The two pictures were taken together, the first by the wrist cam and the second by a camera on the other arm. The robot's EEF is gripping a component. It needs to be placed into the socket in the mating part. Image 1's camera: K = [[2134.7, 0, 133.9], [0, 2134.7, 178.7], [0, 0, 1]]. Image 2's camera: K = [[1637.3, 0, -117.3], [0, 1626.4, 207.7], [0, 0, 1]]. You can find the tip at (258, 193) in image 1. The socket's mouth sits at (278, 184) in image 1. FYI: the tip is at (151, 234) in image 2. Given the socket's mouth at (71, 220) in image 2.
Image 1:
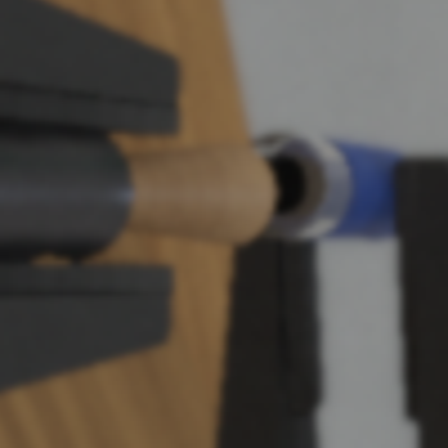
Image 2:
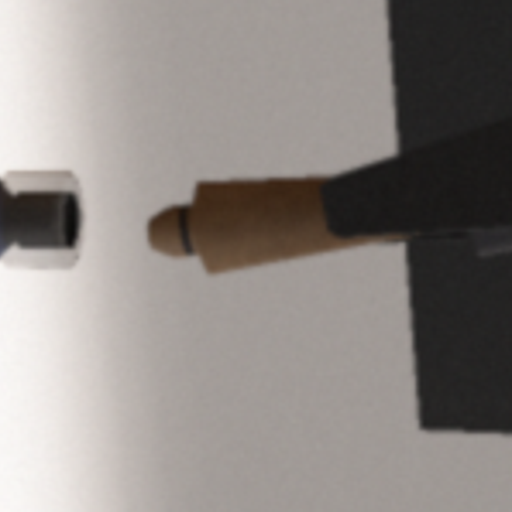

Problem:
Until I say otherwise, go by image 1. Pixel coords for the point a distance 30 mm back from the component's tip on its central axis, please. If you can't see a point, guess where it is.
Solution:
(37, 191)

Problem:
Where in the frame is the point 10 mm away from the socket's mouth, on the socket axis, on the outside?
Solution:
(232, 180)

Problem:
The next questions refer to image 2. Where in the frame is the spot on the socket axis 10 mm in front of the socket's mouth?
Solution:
(187, 222)

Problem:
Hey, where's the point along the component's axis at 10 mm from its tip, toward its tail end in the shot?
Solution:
(270, 220)

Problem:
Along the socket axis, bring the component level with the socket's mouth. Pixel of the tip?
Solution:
(68, 232)

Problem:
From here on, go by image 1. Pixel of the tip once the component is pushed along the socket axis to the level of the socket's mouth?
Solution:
(290, 196)

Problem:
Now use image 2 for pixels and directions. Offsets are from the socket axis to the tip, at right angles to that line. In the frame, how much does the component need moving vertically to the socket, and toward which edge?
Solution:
1 mm, toward the top edge

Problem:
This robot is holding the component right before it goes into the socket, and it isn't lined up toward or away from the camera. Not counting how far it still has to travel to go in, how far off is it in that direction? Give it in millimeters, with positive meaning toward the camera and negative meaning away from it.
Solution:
+1 mm

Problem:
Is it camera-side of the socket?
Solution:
Yes.

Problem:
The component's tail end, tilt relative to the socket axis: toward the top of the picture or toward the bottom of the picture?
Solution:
Up

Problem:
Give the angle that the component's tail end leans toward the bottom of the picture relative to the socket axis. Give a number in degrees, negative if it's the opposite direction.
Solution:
-8
